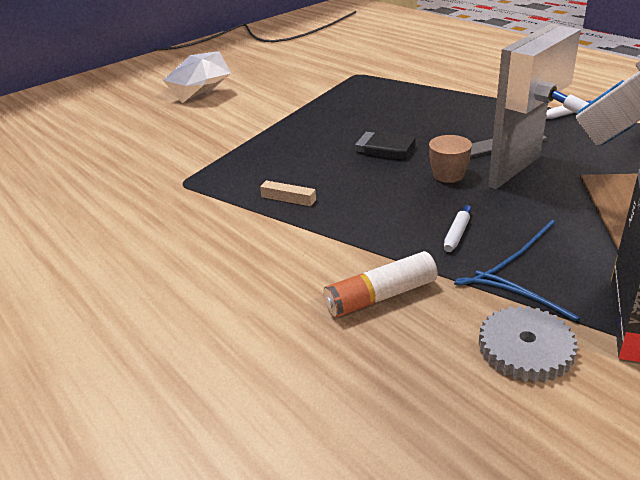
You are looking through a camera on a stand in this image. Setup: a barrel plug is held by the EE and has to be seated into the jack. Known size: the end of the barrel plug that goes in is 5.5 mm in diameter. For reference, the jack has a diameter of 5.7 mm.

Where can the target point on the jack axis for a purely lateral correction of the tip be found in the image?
[553, 93]
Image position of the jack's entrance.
[552, 93]
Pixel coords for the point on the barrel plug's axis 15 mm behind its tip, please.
[573, 103]
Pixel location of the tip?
[553, 93]
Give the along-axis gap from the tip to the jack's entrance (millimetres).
0.5
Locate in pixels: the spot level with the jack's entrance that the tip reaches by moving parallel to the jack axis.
[552, 93]
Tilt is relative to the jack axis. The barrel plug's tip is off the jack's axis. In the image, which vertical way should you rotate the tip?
Down
